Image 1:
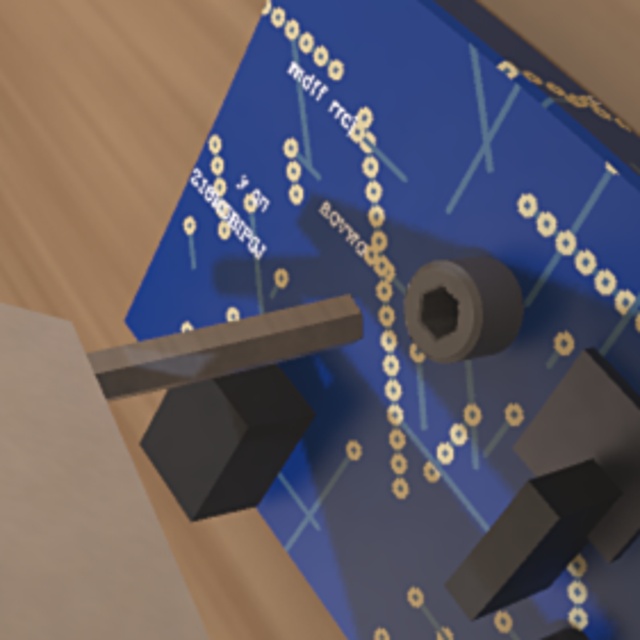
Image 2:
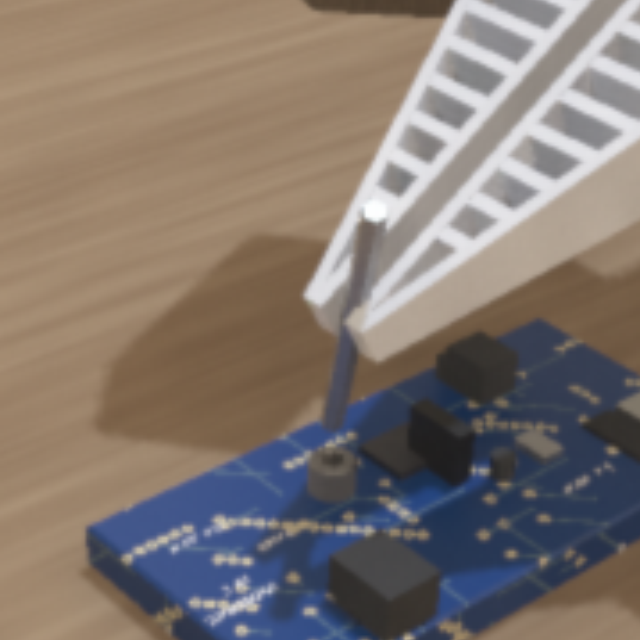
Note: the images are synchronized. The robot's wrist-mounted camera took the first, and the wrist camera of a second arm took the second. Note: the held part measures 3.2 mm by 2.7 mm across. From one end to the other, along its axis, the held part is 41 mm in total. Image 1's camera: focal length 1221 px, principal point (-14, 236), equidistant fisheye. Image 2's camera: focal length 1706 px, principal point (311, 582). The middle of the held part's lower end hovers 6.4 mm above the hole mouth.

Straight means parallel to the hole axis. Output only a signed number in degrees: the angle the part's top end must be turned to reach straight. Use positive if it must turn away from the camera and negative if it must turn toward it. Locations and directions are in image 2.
21

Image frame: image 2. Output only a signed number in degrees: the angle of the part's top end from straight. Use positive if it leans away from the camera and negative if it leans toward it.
-21

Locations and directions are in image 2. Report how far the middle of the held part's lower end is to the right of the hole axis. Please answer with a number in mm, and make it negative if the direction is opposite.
0

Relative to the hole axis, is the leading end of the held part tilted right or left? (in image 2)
Left

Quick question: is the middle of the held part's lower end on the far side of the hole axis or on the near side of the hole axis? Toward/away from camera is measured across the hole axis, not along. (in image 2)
Near side

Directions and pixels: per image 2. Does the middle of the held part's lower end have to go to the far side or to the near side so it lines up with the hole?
Far side
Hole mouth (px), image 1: (438, 312)
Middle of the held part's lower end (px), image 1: (353, 318)
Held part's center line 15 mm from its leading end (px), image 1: (116, 373)
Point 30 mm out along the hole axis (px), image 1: (28, 366)
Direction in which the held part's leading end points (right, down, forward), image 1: [0.97, -0.19, 0.16]
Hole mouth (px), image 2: (332, 458)
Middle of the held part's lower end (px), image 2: (331, 423)
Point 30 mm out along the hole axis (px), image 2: (341, 254)
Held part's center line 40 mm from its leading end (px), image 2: (374, 214)
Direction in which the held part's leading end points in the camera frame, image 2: [-0.10, 0.48, 0.87]
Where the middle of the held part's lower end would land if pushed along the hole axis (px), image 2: (329, 464)
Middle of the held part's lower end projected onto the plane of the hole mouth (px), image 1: (422, 309)

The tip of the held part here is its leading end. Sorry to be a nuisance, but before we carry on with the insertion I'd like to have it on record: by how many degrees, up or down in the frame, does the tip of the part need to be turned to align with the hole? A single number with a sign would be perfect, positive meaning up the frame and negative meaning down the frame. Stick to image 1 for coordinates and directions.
-5°

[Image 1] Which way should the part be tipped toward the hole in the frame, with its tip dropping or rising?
dropping
